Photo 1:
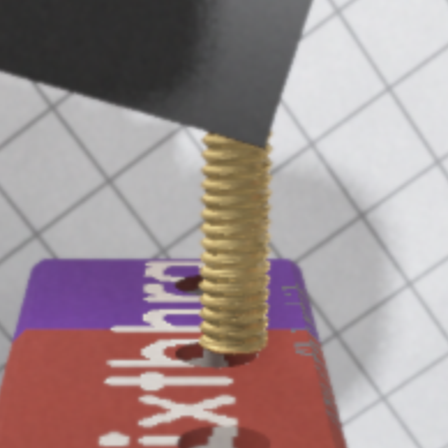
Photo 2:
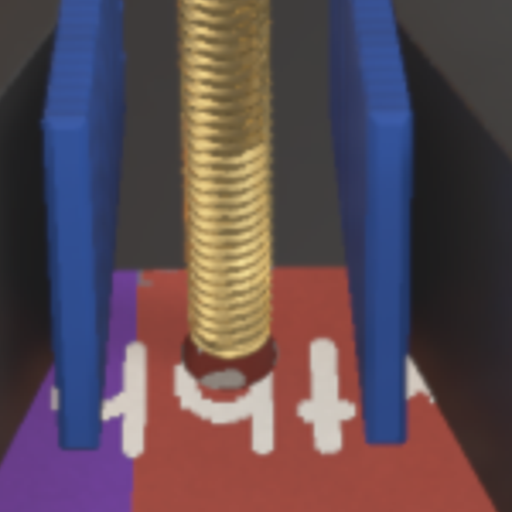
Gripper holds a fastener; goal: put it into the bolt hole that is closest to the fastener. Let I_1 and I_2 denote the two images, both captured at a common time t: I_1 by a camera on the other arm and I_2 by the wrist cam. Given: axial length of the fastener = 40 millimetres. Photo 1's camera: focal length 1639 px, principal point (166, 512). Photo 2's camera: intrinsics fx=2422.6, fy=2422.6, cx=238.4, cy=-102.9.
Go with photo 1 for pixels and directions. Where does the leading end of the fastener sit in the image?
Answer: (233, 344)
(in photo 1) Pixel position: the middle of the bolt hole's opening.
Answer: (216, 353)
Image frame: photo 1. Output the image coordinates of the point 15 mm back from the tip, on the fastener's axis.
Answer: (236, 169)
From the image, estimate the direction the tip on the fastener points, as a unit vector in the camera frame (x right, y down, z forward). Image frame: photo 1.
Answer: [0.00, 0.91, 0.42]
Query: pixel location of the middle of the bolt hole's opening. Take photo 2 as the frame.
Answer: (229, 352)
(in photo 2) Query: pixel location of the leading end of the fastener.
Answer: (229, 329)
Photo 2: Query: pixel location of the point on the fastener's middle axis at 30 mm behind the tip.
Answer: (224, 7)
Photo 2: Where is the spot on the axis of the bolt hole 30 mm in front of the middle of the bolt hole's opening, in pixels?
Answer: (223, 32)
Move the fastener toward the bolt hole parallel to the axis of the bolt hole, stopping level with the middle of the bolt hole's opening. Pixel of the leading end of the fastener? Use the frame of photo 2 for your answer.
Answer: (229, 337)
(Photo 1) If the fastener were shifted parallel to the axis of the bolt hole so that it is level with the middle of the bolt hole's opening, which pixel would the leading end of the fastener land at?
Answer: (233, 354)
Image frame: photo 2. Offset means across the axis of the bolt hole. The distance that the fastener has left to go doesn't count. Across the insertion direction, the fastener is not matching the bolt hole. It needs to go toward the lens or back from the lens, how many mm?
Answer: Toward the lens, 1 mm.
